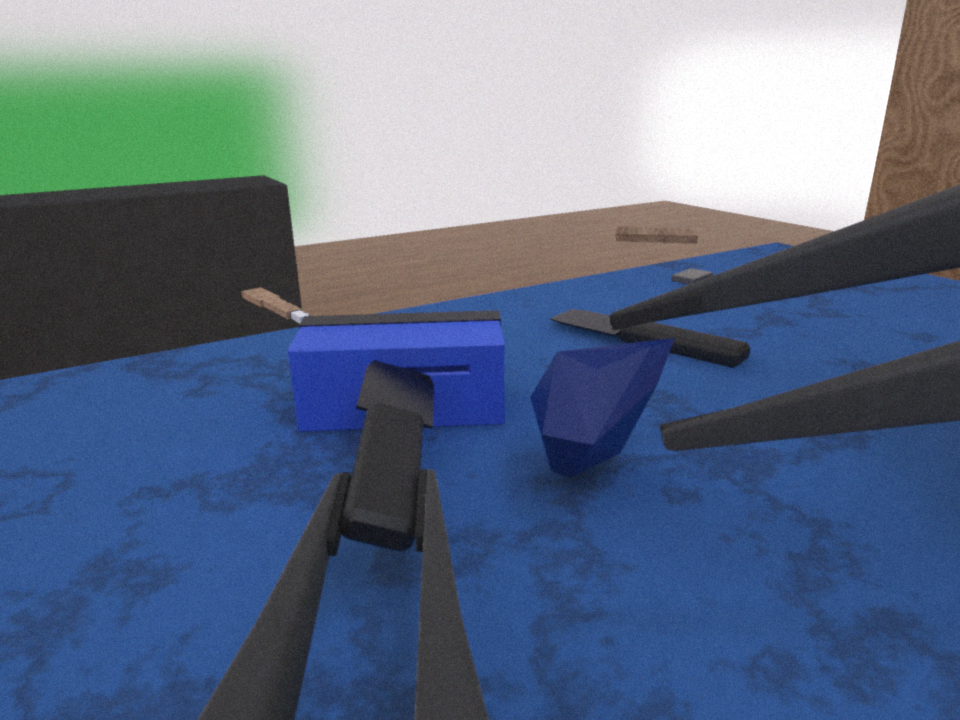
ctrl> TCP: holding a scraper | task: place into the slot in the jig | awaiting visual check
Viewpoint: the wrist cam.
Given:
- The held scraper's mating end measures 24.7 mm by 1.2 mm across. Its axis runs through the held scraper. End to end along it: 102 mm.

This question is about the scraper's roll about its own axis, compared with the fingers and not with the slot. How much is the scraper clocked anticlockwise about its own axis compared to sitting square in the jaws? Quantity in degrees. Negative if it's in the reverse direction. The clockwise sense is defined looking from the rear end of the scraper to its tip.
-19
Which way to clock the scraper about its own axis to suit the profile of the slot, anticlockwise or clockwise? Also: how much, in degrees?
Anticlockwise, 19 degrees
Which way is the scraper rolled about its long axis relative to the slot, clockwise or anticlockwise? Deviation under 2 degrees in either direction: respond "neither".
Clockwise
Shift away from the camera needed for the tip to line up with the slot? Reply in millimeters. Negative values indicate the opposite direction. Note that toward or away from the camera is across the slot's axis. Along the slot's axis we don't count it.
0.5
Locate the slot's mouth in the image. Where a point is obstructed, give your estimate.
[433, 370]
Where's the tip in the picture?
[401, 368]
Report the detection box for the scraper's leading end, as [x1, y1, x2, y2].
[374, 359, 428, 376]
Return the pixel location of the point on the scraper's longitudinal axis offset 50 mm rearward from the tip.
[392, 431]
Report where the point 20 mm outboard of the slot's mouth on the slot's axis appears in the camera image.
[432, 392]
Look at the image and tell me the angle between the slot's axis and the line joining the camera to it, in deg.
23 degrees
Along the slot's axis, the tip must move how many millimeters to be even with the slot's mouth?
1.7 mm
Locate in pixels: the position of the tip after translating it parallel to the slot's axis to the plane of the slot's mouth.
[401, 366]
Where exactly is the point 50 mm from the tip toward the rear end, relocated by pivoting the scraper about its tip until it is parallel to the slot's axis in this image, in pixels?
[392, 431]
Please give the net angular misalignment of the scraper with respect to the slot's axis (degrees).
0 degrees
